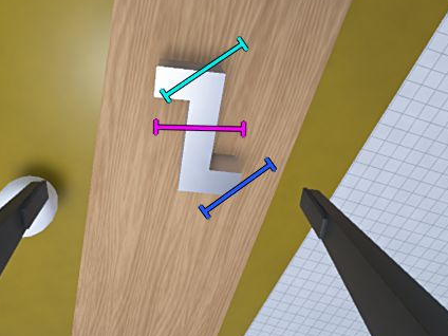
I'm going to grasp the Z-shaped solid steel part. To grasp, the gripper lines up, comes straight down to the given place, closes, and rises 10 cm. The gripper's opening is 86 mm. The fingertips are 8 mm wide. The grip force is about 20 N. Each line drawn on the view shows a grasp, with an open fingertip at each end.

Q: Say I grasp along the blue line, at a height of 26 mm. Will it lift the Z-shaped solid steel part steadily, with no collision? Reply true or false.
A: false
